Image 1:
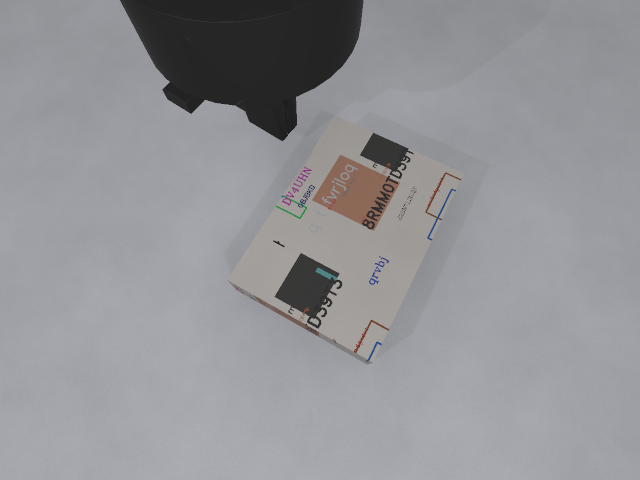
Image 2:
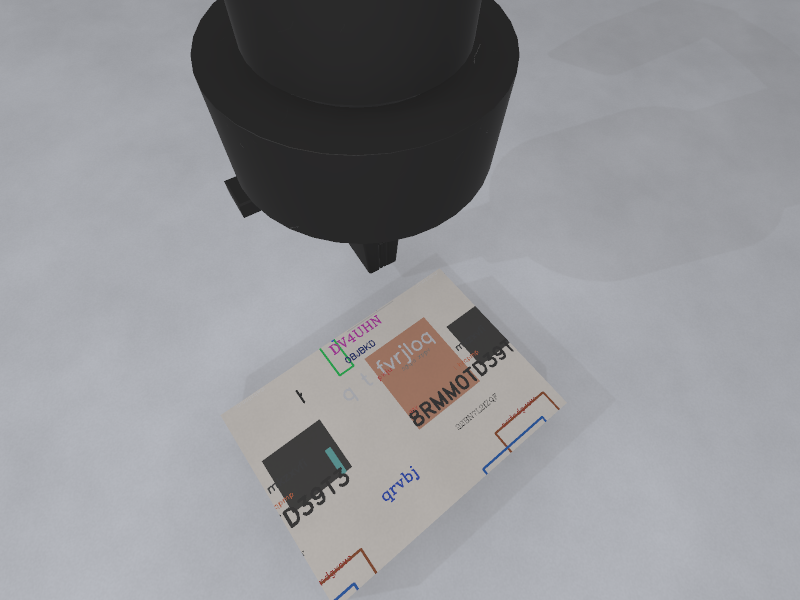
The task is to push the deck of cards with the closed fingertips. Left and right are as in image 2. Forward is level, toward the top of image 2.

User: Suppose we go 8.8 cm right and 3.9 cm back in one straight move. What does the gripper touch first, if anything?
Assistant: The deck of cards
